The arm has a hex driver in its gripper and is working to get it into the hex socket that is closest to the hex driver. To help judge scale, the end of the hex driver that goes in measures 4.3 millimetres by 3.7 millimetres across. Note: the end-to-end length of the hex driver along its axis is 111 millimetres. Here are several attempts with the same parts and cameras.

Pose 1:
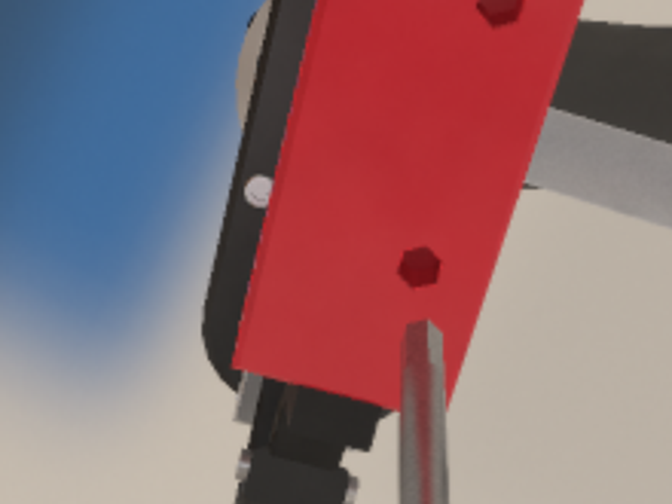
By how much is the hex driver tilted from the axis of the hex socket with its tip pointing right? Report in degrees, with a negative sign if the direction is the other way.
0
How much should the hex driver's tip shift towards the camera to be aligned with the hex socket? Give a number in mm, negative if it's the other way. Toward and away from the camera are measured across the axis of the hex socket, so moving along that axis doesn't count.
0.0
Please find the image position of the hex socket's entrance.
(419, 268)
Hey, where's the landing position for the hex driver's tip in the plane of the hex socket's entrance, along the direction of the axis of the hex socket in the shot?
(420, 268)

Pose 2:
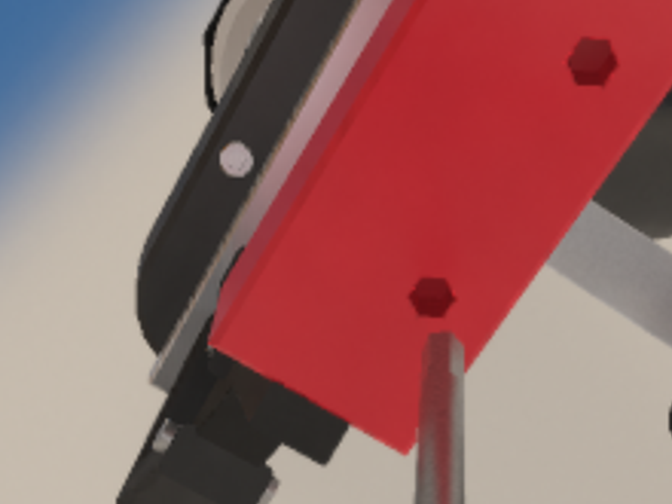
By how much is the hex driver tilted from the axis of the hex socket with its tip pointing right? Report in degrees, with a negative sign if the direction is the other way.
1
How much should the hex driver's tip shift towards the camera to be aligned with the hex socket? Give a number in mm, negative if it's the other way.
1.0
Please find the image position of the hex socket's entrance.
(431, 298)
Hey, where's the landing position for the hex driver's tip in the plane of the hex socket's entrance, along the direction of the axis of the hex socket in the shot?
(441, 307)
